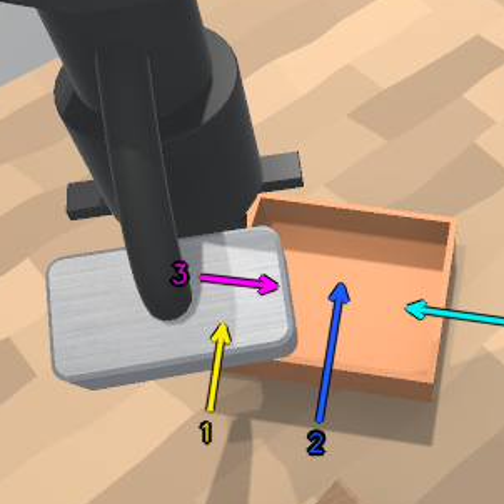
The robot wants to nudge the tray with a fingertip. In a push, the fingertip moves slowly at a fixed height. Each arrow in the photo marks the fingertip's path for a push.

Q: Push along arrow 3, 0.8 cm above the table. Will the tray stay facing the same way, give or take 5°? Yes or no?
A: Yes
